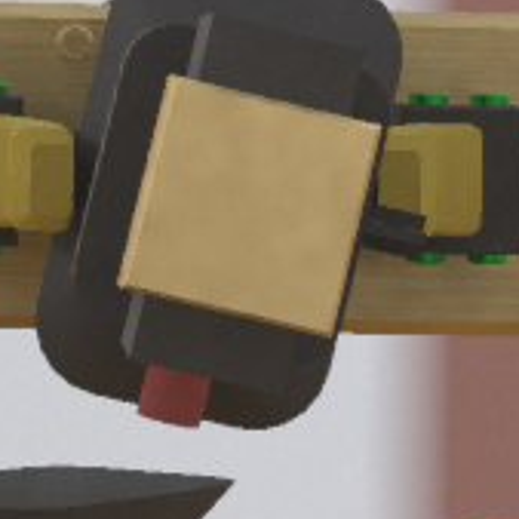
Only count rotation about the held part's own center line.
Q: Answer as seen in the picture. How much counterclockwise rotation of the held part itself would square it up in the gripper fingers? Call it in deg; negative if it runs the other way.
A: 12
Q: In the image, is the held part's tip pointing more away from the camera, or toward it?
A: toward
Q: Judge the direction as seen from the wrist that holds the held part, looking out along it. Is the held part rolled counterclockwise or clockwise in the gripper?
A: counterclockwise
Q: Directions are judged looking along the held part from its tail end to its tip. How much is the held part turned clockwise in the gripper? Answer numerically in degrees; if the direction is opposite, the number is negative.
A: -12
